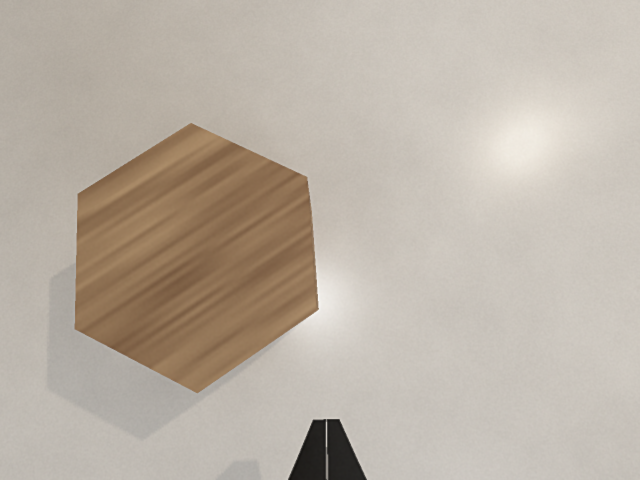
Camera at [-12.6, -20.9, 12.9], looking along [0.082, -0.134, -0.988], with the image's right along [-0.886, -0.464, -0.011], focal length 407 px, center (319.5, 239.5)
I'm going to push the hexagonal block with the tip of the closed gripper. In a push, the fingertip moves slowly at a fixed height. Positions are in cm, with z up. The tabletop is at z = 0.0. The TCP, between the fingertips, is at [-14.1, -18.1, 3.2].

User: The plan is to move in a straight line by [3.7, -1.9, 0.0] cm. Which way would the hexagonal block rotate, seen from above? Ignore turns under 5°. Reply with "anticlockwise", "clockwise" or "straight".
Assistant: straight

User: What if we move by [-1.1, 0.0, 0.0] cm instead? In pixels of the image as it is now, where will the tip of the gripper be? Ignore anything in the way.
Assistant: [369, 470]
